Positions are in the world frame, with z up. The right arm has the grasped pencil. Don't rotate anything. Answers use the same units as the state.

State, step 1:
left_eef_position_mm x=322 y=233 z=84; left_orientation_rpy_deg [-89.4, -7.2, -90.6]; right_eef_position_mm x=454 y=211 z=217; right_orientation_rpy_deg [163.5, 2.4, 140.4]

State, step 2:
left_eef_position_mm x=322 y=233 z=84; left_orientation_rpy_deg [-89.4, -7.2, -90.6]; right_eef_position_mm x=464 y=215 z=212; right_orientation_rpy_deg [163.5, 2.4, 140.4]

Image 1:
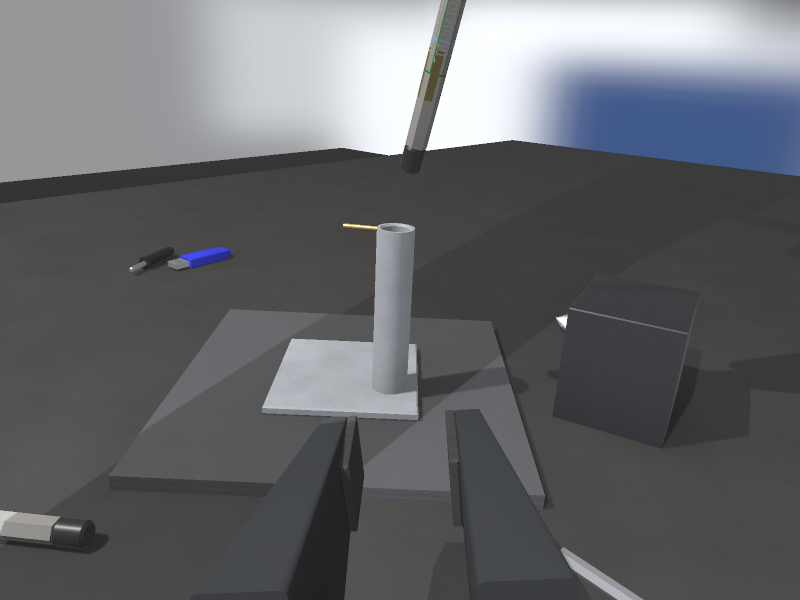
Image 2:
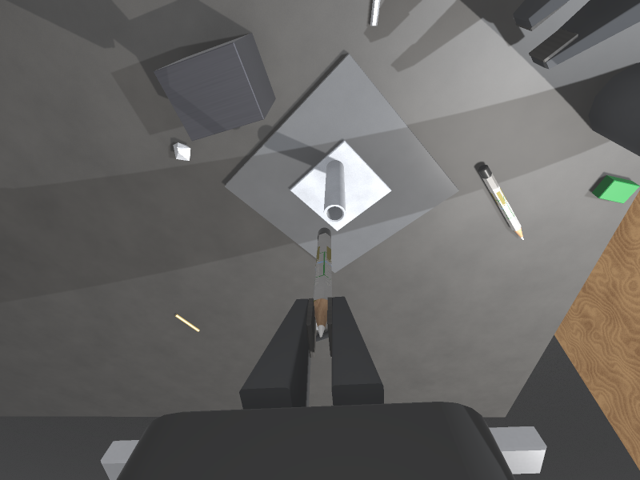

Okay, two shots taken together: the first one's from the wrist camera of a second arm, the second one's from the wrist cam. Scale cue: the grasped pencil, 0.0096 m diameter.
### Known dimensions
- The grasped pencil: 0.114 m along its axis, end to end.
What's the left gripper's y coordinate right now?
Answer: 233
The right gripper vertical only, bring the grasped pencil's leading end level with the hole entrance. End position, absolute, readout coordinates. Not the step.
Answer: x=464 y=215 z=187
